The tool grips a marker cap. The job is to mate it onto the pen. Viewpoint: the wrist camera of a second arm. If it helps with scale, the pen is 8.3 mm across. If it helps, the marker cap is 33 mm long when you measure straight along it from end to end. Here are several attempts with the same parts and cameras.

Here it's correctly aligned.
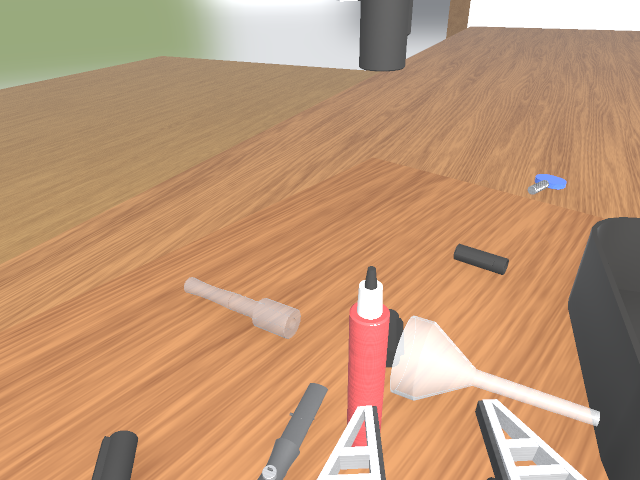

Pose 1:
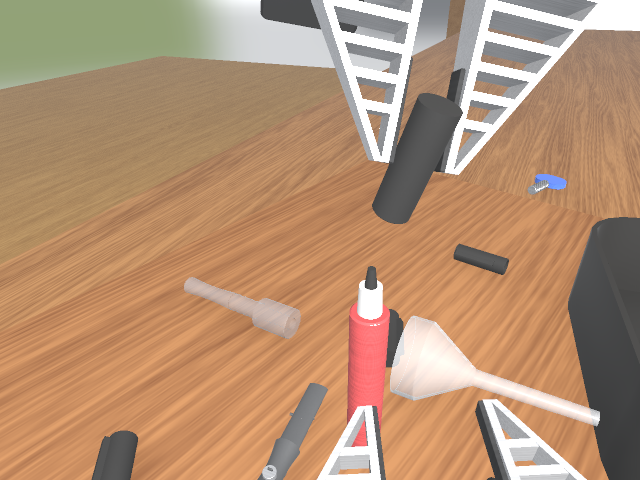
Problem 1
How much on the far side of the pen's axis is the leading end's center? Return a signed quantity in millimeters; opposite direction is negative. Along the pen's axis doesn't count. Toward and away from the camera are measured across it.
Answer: -2.7
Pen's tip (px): (371, 268)
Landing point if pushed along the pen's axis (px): (386, 274)

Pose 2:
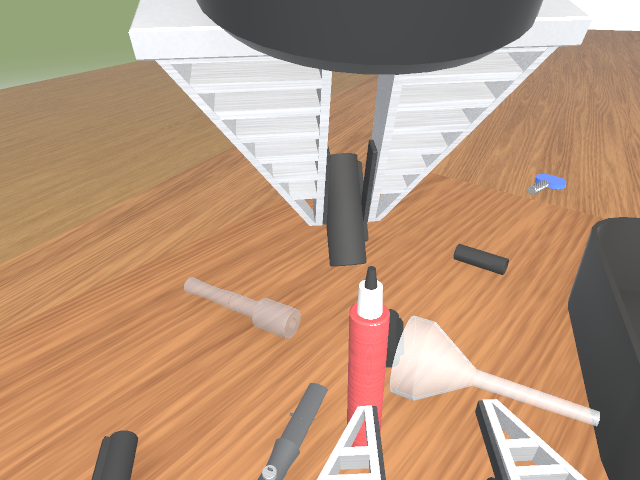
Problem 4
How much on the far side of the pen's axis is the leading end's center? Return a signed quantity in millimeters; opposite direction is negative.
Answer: -3.2
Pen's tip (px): (371, 268)
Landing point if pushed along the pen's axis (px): (348, 273)

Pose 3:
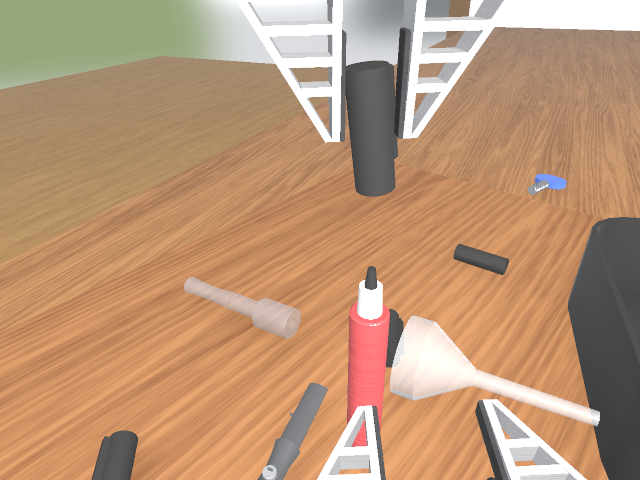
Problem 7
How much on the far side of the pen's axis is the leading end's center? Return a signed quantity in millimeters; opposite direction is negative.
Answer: -0.1
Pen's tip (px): (371, 268)
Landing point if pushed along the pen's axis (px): (371, 268)

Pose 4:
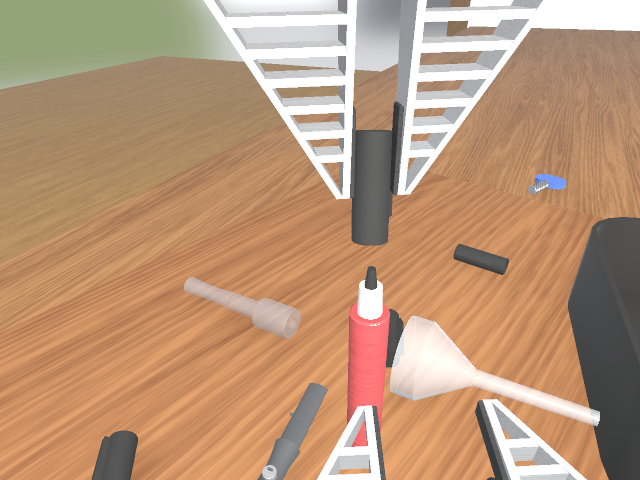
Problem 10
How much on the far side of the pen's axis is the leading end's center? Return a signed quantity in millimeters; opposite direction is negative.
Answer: +2.4
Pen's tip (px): (371, 268)
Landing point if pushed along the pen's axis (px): (368, 263)

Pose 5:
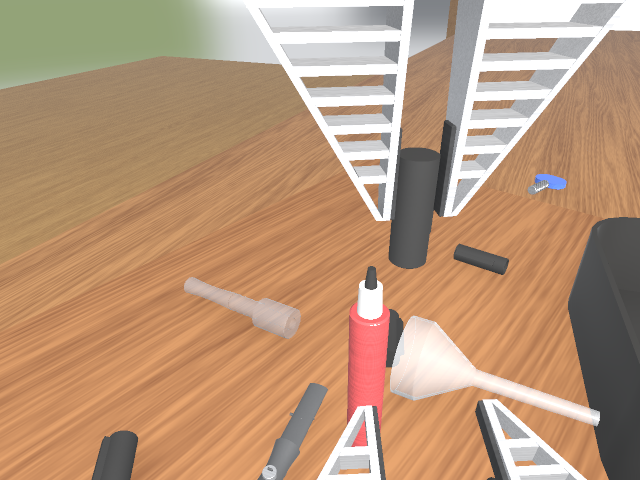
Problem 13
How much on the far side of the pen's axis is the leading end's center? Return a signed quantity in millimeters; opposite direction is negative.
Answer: -0.9
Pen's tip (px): (371, 268)
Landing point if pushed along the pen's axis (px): (405, 272)
